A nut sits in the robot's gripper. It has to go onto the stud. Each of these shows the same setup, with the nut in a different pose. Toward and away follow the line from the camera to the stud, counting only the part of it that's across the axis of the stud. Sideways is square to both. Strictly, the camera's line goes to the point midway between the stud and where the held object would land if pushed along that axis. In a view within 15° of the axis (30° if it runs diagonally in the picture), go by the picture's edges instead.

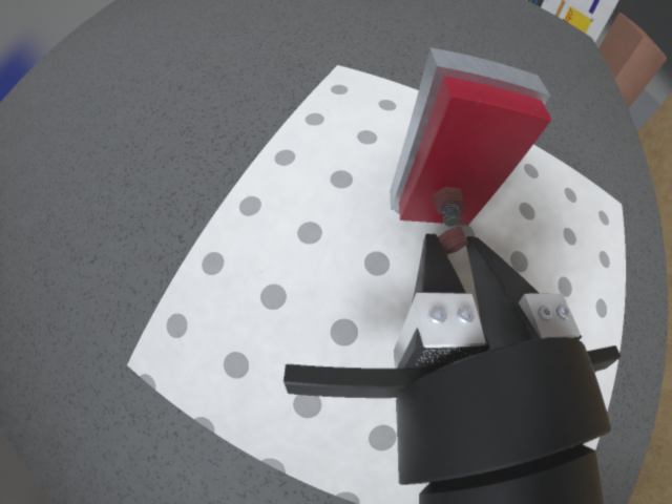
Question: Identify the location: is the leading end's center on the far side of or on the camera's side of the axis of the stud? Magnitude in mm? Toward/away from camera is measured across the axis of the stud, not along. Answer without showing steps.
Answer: 2.2 mm to the far side

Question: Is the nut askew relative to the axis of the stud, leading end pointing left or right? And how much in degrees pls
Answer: 18° left
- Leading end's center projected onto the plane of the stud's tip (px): [447, 225]
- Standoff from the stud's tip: 4.6 mm

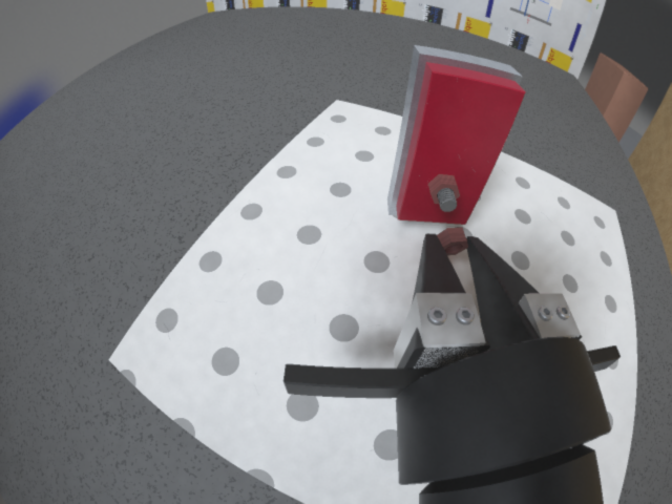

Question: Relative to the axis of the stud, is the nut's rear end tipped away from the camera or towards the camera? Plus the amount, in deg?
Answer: 11° away

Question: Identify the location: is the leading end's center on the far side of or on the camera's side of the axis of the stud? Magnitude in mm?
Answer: 5.3 mm to the far side

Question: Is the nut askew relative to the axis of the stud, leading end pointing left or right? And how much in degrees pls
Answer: 4° left
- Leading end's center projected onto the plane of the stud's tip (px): [445, 215]
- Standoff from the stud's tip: 11.4 mm

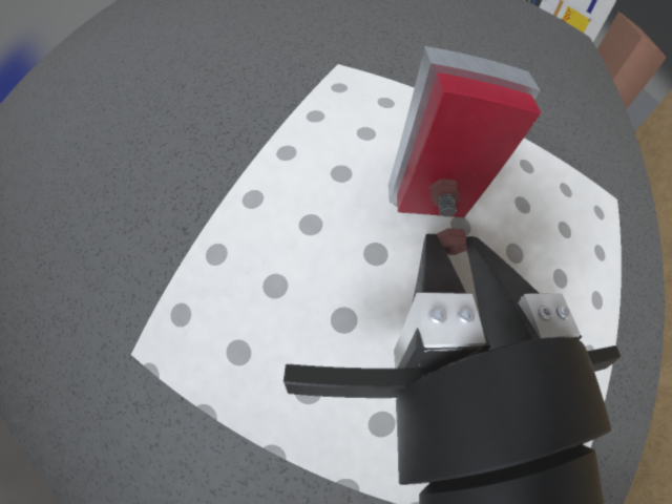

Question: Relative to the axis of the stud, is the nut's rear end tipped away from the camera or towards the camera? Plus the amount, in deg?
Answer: 0°

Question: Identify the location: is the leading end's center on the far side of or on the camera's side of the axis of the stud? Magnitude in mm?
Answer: 0.0 mm

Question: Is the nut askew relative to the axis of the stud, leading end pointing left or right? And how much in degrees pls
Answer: 0°
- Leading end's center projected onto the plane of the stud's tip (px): [447, 212]
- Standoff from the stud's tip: 10.9 mm

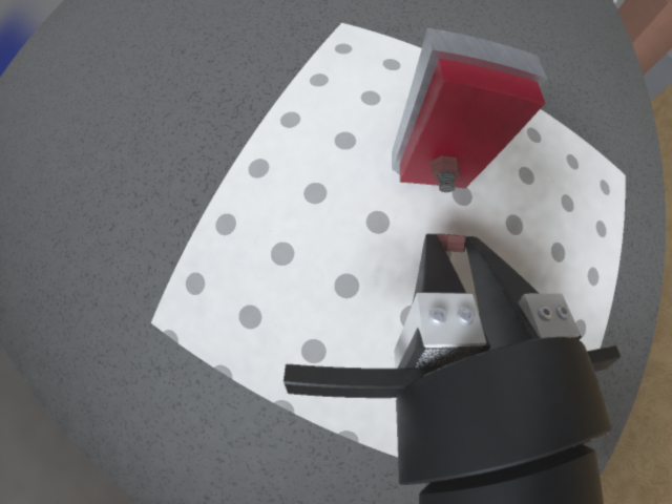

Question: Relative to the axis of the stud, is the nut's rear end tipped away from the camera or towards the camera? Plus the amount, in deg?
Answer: 15° away

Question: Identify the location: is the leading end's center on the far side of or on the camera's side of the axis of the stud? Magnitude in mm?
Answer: 2.4 mm to the camera's side

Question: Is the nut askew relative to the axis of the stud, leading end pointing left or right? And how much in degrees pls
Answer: 7° right
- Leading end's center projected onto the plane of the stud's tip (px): [448, 187]
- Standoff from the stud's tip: 22.0 mm

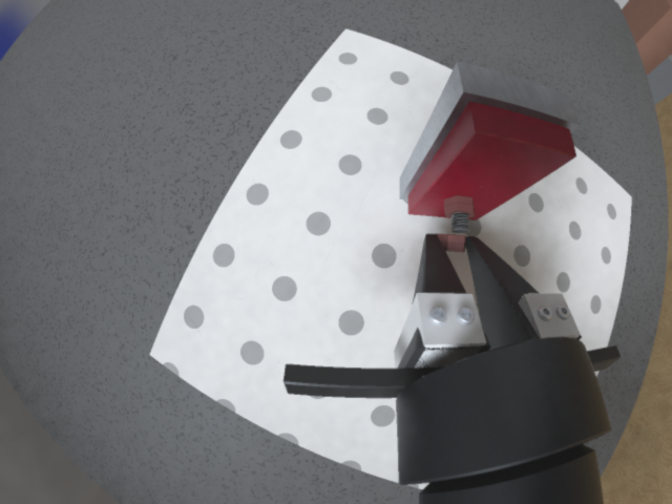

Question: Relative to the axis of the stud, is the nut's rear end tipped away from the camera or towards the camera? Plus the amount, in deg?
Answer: 14° away

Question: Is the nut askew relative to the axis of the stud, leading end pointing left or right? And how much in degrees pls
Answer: 6° right
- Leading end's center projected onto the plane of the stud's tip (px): [451, 230]
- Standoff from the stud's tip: 1.8 mm

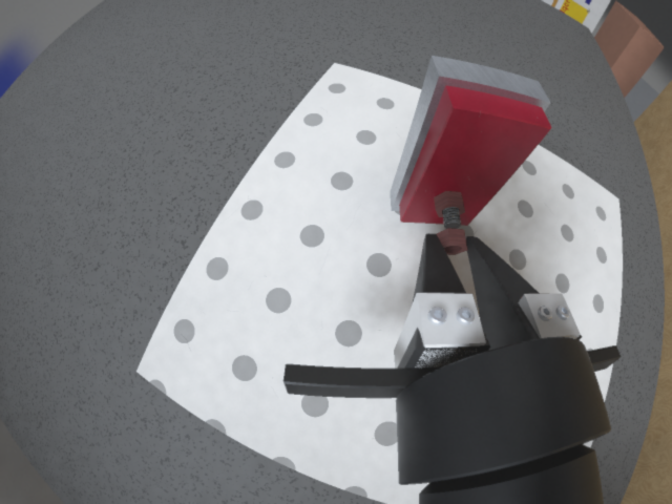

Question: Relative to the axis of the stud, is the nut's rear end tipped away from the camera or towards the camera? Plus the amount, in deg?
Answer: 2° towards

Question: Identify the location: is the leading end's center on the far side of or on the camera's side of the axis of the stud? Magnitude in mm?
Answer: 0.9 mm to the camera's side

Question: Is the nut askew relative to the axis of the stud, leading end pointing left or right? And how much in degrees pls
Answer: 0°
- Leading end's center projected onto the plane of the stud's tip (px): [449, 225]
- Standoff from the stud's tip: 4.3 mm

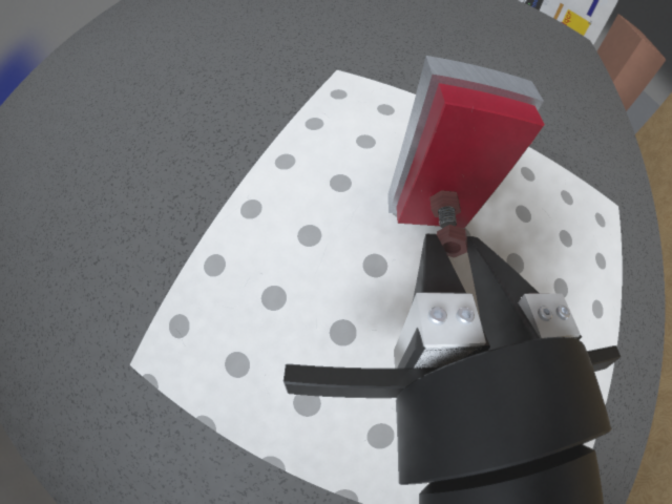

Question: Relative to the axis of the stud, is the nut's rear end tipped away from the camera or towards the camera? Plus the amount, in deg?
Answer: 15° towards

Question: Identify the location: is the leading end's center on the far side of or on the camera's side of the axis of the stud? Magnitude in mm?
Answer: 0.0 mm

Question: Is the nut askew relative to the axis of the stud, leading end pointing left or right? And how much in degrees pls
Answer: 9° right
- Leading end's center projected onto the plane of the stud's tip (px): [451, 224]
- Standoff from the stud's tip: 5.1 mm

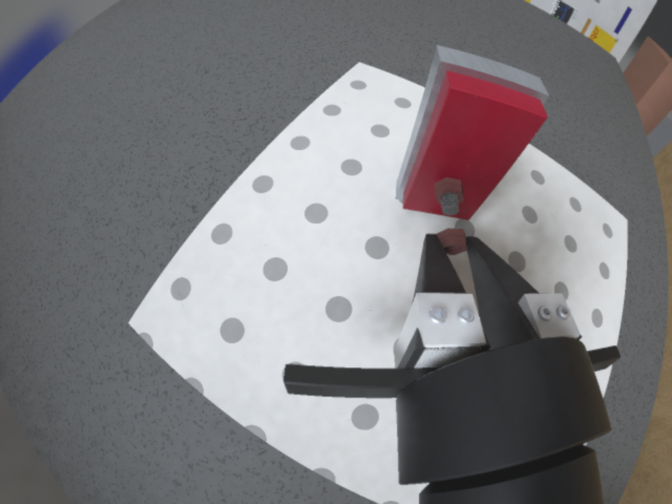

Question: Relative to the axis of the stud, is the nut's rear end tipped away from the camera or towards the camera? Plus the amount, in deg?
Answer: 2° away

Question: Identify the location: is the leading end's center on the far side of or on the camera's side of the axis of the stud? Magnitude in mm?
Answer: 0.0 mm

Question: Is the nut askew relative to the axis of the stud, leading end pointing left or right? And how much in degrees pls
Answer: 5° left
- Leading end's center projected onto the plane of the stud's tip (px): [450, 211]
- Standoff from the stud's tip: 11.9 mm
